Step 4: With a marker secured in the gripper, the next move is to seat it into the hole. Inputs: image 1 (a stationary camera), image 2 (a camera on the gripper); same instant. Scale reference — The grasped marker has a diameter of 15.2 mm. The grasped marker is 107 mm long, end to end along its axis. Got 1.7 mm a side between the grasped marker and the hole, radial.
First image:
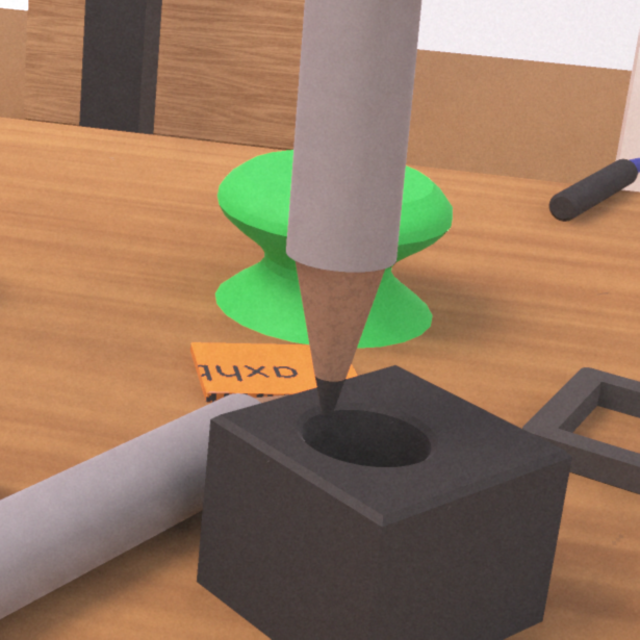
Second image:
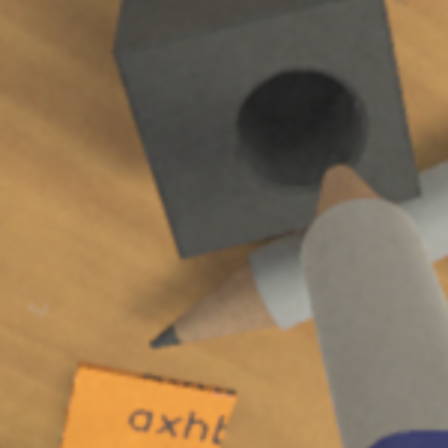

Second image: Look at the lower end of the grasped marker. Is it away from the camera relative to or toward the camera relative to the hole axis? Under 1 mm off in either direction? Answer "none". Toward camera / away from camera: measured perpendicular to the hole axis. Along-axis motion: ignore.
Away

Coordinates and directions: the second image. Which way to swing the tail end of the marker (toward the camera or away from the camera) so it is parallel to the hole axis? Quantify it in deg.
Toward, 2°

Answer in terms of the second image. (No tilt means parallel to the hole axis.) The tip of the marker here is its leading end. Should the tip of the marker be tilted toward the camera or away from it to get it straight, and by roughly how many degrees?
Away from the camera, 2°
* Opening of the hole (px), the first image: (366, 433)
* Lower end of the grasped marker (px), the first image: (327, 413)
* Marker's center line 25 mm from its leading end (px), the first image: (341, 248)
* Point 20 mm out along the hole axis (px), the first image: (383, 303)
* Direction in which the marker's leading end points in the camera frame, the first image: [-0.03, 0.95, 0.30]
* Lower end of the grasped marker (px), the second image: (333, 159)
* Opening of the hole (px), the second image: (299, 132)
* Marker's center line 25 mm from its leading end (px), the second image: (362, 255)
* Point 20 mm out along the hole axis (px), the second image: (317, 197)
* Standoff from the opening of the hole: 2.0 mm
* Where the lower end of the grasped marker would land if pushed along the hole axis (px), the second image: (331, 153)
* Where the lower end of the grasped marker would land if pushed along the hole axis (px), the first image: (325, 426)
